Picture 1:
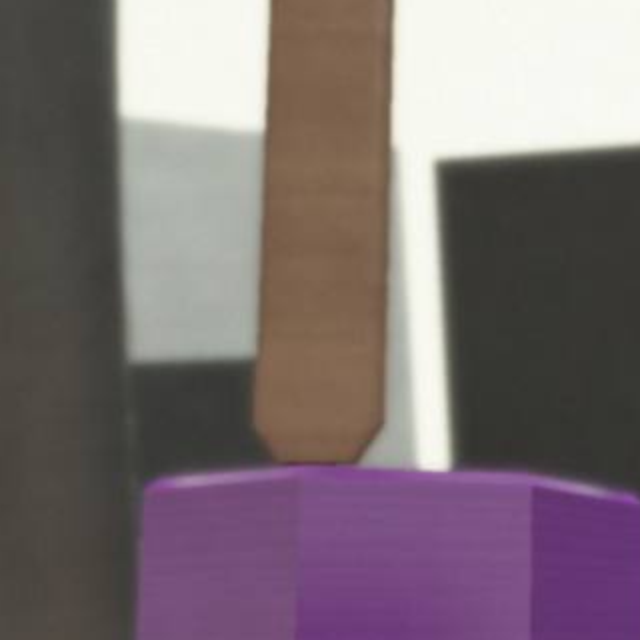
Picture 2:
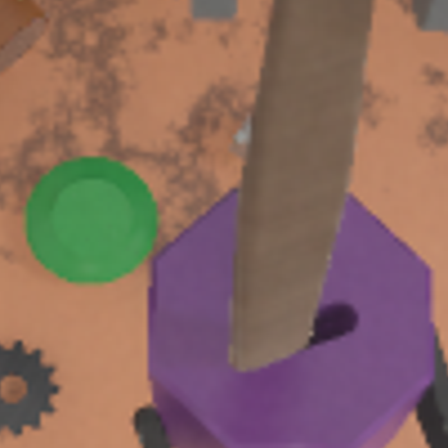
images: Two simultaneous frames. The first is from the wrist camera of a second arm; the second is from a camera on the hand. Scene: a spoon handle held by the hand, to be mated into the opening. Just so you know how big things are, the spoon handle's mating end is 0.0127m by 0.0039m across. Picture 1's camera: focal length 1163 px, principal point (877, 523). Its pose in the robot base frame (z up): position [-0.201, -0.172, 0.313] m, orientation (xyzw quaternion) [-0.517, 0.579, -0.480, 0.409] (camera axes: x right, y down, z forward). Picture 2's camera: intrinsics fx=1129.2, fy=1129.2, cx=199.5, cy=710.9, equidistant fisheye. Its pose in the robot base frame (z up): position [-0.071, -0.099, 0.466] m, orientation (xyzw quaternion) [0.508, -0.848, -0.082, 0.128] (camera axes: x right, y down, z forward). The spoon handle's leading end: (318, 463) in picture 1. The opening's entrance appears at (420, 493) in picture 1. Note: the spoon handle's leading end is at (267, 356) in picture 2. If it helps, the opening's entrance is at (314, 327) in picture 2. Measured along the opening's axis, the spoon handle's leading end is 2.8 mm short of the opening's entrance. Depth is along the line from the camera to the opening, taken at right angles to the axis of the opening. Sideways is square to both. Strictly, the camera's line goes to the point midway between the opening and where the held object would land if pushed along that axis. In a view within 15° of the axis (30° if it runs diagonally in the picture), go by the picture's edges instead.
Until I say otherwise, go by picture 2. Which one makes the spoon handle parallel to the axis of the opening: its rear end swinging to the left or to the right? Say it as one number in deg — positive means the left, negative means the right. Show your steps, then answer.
Leading end at (267, 356)
50 mm back along its center line: (289, 221)
If it were straight, that would be at (289, 221)
The difference has a component of 0.0 px to the right
At about 9.05 px/mm, that's 0.0 / 9.05 = 0.0 mm
Its rear end leans asin(0.0 / 50) = 0° that way
Answer: 0
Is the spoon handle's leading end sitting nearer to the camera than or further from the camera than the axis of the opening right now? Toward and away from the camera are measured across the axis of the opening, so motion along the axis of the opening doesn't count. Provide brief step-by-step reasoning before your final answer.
Picture 2: leading end at (267, 356), opening at (314, 327)
Picture 1: leading end at (318, 463), opening at (420, 493)
Let g be the gap along the axis, d the offset away from picture 2's camera, and s the offset to the right in picture 2
s ≈ -6.1 mm
In picture 2 it looks -6.2 mm out along the axis: 0.34 g + 0.94 d + 0.05 s = -6.2
In picture 1 it looks 2.7 mm out along the axis: 0.99 g - 0.07 d + 0.1 s = 2.7
Solving: g = 2.8 mm, d = -7.3 mm
Answer: Nearer
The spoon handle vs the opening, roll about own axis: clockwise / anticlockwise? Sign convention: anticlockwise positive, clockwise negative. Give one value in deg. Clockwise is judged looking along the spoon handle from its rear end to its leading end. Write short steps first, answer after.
Across its leading end, its midline runs from (244, 365) to (290, 347)
Matched to the opening, that would run from (244, 364) to (290, 348)
So it's rolled about 1° anticlockwise
Answer: +1
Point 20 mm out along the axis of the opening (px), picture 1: (424, 302)
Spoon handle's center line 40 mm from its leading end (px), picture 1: (330, 81)
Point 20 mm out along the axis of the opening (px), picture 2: (326, 281)
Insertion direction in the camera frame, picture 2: [0.01, 0.00, 1.00]
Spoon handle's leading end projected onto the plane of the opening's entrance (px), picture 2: (266, 361)
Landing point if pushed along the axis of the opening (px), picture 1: (318, 491)
